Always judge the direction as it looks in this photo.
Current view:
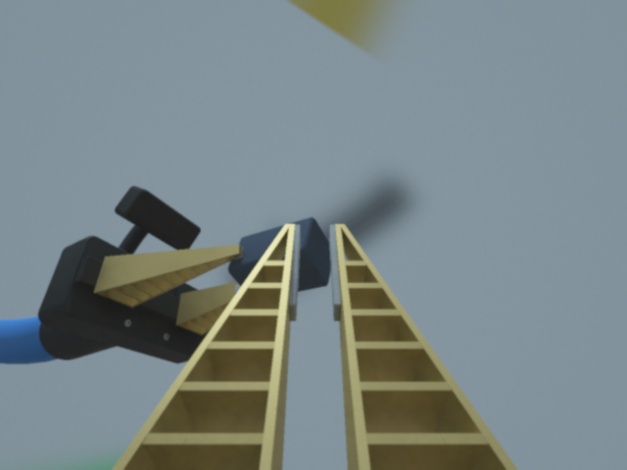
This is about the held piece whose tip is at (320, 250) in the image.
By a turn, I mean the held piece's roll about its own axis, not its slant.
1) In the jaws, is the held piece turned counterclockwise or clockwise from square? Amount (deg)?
Clockwise, 17.4°
